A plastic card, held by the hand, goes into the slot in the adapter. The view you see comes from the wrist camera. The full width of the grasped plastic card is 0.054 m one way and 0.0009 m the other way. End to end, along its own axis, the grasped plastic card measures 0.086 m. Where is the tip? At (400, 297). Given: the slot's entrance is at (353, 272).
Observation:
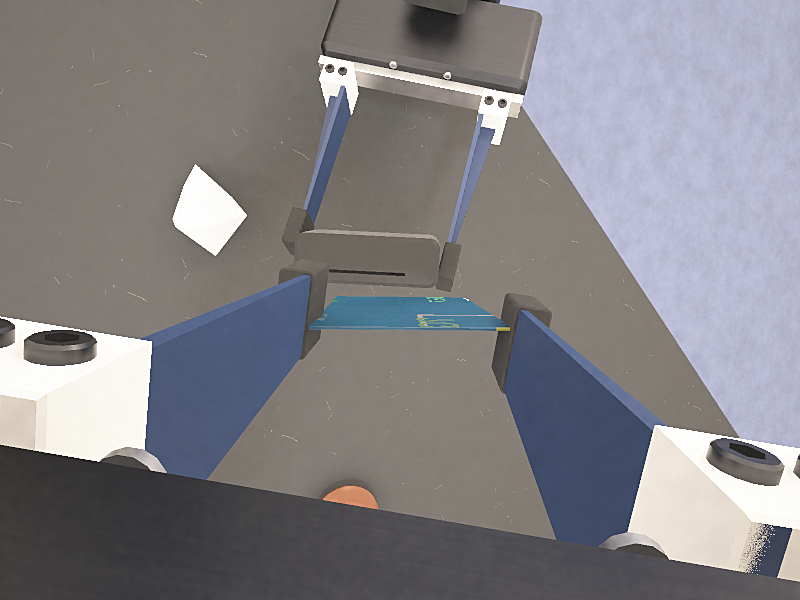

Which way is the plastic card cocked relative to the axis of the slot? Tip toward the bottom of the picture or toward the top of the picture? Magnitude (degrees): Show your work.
Tip at (400, 297)
50 mm back along its center line: (406, 312)
If it were straight, that would be at (393, 323)
The difference has a component of 11.3 px toward the top of the picture
At about 2.96 px/mm, that's 11.3 / 2.96 = 3.8 mm
Its back end leans asin(3.8 / 50) = 4° that way, so its tip points toward the bottom of the picture
Answer: Down, 4 degrees
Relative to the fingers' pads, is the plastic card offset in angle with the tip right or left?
Left
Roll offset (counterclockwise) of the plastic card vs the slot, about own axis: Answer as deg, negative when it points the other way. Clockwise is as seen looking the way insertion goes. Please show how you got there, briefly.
Across its tip, its midline runs from (340, 297) to (461, 298)
Matched to the slot, that would run from (340, 295) to (461, 300)
So it's rolled about 2° counterclockwise
Answer: +2
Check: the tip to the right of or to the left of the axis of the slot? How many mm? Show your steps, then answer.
Tip at (400, 297), slot at (353, 272)
Gap along the axis ≈ 60.1 mm
Pushed straight in, it lands at (406, 278)
Its miss has a component of 52.8 px right
Scale that way ≈ 1.87 px/mm
Offset = 52.8 / 1.87 = 28.2 mm
Answer: Right, 28.2 mm
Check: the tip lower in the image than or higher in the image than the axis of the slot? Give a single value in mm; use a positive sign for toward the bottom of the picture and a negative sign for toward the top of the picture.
+3.3
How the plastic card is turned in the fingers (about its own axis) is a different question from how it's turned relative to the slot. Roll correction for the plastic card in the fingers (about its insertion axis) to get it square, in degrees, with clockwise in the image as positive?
8°
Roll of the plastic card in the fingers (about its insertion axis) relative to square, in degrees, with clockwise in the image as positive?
-8°
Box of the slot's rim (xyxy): [304, 268, 403, 276]
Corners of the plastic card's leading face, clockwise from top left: (340, 296), (461, 297), (461, 299), (340, 298)
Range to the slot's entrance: 28.9 cm
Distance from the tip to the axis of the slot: 28.5 mm
